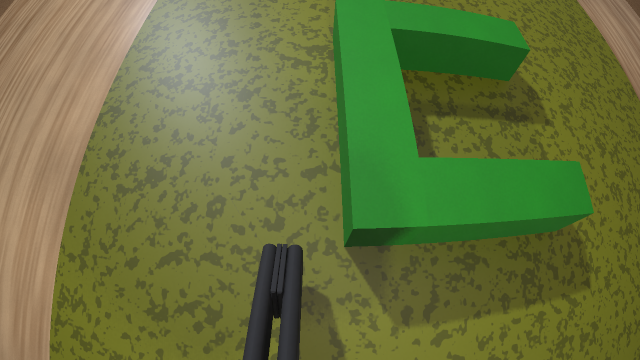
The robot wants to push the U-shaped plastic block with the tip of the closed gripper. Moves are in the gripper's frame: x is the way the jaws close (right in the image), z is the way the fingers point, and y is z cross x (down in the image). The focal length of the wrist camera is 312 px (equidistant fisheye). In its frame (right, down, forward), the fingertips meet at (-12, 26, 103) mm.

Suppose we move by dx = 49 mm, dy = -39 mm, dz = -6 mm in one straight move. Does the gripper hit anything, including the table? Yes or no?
Yes
